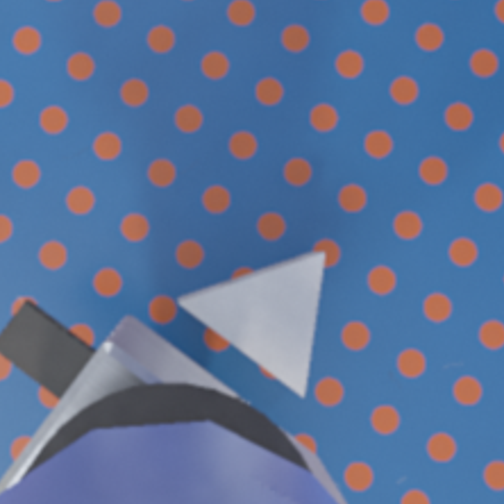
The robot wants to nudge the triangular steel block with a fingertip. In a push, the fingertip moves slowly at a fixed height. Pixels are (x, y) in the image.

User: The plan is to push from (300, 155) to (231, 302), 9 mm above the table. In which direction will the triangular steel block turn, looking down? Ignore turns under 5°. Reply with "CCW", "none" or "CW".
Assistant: CCW
